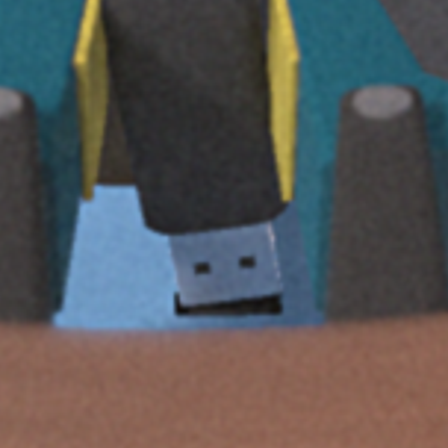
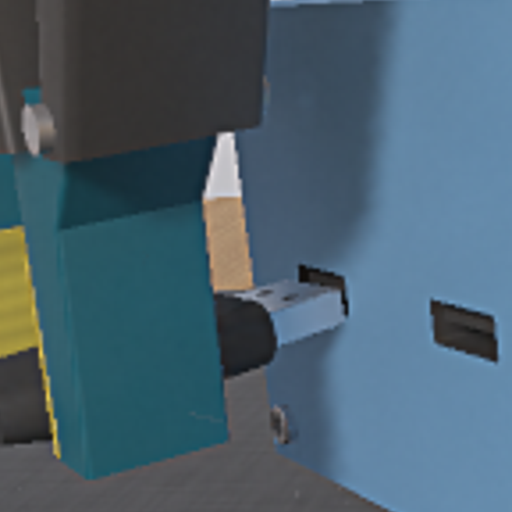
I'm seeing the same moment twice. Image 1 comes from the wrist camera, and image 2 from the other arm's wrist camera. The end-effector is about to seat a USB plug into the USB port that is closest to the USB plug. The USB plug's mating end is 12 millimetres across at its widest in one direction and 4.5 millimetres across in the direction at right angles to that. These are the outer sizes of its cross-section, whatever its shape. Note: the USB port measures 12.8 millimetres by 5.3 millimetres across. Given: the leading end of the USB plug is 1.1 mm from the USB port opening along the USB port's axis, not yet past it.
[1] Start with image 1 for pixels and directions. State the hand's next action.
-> Swing the USB plug's rear end 8.7 degrees to the right, pivoting on its tip. Move the USB plug 1.3 mm toward the viewer. Then guide it straight in.
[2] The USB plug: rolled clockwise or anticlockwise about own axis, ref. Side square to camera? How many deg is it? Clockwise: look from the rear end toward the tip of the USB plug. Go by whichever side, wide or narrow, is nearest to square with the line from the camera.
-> 4.1 degrees clockwise
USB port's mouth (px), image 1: (228, 303)
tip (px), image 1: (231, 290)
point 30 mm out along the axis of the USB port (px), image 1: (230, 97)
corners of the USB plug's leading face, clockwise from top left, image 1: (181, 286), (279, 272), (282, 294), (181, 307)
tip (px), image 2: (315, 300)
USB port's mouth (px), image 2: (322, 289)
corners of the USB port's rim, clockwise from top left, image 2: (297, 263), (344, 276), (349, 317), (302, 302)
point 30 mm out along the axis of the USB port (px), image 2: (105, 342)
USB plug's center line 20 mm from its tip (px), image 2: (185, 344)
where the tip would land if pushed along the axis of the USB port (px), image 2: (322, 298)
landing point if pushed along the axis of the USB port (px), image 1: (230, 296)
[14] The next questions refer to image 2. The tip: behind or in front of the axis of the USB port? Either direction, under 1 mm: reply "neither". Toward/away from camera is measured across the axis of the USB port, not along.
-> neither
